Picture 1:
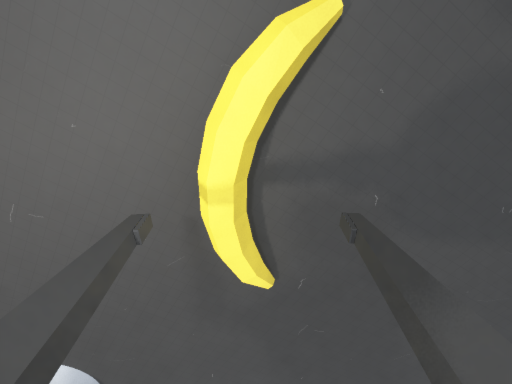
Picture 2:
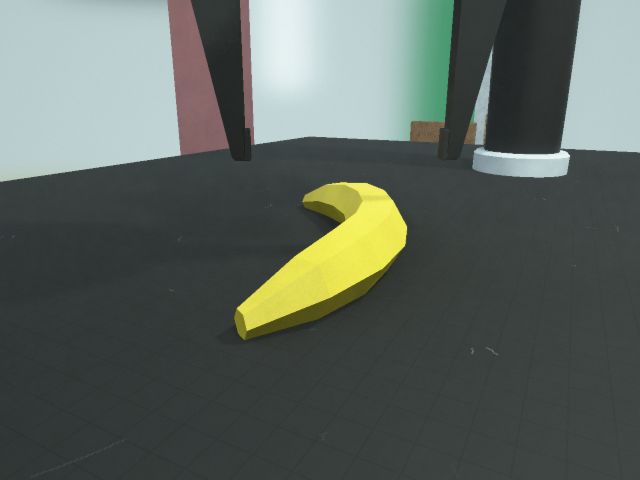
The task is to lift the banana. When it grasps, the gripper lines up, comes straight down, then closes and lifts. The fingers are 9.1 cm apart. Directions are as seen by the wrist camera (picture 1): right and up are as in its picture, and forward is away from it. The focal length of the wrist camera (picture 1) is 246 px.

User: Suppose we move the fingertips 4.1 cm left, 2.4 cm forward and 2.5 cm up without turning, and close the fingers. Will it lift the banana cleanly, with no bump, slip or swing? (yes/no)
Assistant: yes
